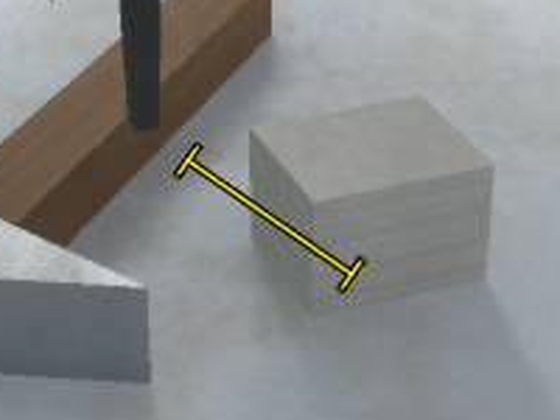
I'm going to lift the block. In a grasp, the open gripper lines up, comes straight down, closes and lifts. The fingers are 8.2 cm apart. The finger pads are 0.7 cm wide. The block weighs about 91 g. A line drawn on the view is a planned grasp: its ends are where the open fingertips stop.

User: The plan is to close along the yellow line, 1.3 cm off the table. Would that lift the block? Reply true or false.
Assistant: false
